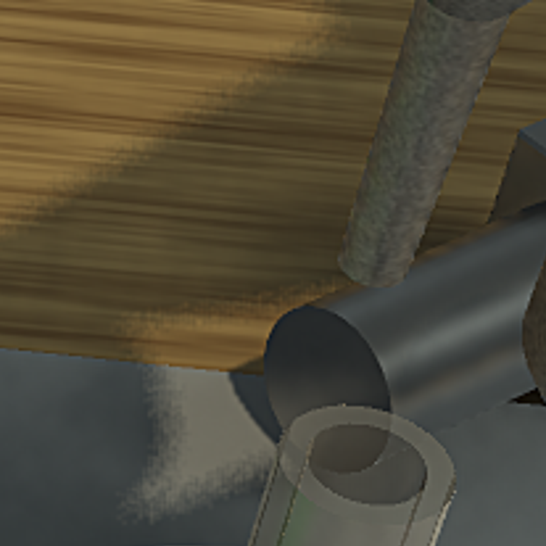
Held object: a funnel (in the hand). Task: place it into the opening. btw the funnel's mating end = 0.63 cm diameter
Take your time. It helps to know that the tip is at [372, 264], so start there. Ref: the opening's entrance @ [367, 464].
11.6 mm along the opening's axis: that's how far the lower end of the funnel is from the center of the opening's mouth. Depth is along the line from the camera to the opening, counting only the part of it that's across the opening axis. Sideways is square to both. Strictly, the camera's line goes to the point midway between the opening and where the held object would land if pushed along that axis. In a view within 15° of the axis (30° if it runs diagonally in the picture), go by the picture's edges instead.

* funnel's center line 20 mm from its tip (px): [451, 38]
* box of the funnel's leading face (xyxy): [338, 241, 407, 287]
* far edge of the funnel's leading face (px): [379, 244]
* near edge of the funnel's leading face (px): [365, 285]
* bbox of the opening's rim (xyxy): [306, 423, 427, 505]
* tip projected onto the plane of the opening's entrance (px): [333, 386]
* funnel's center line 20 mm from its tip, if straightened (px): [447, 31]
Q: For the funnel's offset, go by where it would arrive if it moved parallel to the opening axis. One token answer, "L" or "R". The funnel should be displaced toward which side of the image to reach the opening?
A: R
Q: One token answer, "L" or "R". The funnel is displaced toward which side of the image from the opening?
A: L
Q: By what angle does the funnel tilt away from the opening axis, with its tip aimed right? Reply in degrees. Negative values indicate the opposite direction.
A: -1
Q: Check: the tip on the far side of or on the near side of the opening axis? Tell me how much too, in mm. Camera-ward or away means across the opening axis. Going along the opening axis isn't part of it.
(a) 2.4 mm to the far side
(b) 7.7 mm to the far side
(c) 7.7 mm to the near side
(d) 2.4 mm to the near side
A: b
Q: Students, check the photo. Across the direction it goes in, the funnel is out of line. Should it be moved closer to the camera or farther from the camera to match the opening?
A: Closer
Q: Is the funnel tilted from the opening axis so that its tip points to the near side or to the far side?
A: far side
